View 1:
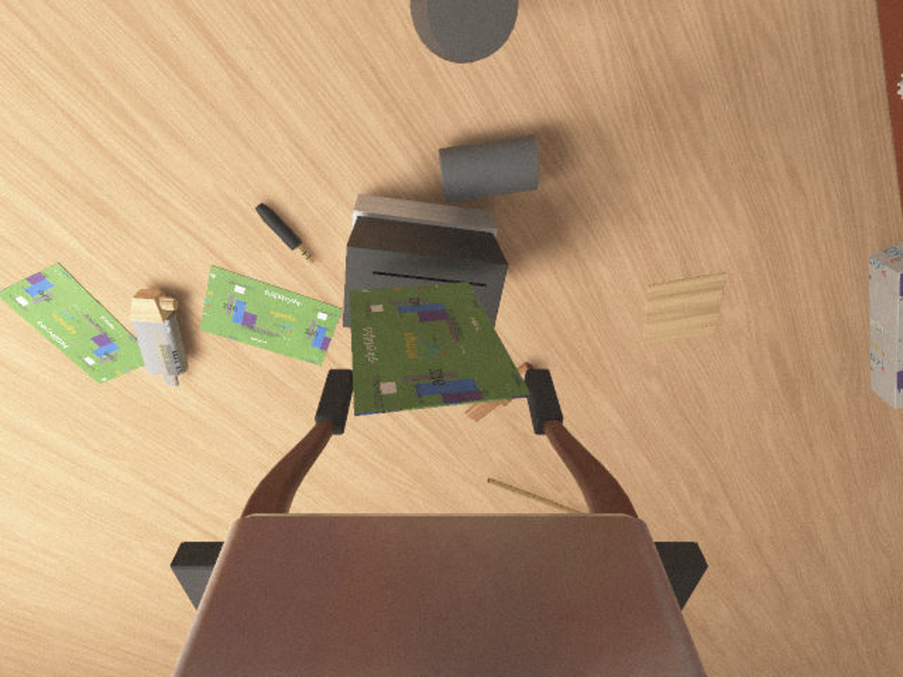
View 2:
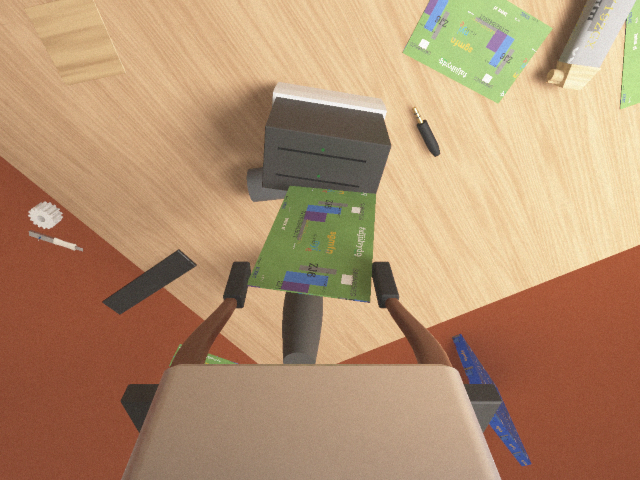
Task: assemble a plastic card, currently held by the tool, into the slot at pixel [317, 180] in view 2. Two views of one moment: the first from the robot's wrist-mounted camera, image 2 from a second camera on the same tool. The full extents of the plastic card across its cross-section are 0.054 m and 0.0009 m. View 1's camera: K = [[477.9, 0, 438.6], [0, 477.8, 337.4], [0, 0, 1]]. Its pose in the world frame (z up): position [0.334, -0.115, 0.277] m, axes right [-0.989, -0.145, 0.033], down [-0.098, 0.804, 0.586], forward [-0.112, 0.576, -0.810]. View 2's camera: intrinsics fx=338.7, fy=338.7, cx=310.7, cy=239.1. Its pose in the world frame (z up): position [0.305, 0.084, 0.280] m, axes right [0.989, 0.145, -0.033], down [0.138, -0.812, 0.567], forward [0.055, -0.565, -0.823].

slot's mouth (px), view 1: (430, 279)
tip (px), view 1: (410, 286)
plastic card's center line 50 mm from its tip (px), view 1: (426, 343)
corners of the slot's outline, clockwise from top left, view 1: (374, 271), (485, 283), (484, 286), (374, 274)
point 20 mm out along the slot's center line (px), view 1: (431, 296)
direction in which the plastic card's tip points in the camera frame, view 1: [-0.17, -0.50, 0.85]
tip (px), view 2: (332, 190)
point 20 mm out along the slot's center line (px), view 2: (316, 198)
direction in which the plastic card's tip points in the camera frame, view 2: [0.17, -0.63, 0.76]
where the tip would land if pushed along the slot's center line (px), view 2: (332, 181)
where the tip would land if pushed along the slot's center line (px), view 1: (410, 278)

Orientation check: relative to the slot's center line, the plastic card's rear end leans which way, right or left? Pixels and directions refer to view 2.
left

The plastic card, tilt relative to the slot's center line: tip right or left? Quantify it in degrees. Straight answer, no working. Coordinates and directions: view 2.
right, 7°

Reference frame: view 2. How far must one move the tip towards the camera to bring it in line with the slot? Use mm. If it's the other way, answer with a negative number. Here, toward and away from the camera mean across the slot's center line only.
0.5

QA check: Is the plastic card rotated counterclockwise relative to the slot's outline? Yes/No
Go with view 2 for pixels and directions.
Yes

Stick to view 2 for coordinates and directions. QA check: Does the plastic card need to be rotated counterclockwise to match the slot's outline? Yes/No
No

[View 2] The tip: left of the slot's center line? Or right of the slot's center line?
right

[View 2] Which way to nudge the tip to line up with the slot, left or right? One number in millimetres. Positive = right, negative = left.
-9.5

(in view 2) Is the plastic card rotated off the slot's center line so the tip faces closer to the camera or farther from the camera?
farther
